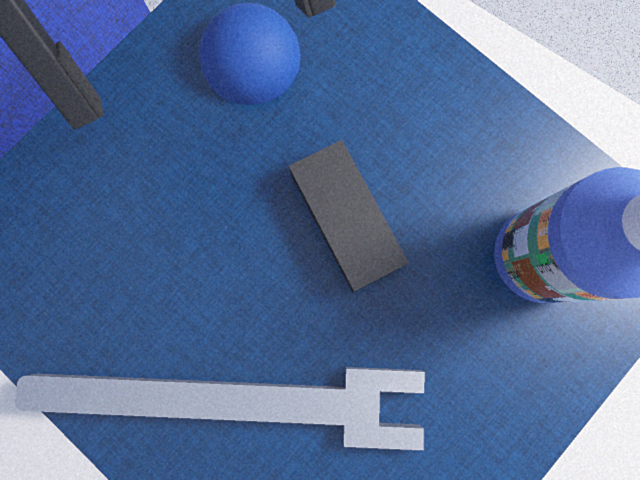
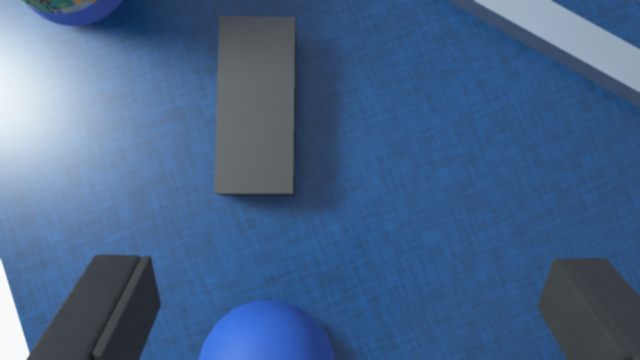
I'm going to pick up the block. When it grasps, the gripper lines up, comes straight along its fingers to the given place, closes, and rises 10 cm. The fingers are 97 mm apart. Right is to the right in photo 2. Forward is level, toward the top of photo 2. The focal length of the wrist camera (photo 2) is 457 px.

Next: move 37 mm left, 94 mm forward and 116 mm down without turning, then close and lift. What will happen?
It's held firmly, and lifts cleanly.

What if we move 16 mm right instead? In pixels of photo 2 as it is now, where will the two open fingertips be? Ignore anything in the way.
(223, 280) and (608, 282)

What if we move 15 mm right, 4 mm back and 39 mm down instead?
(240, 277) and (529, 278)

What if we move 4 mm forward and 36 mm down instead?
(194, 254) and (488, 256)

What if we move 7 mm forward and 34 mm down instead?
(192, 246) and (491, 248)
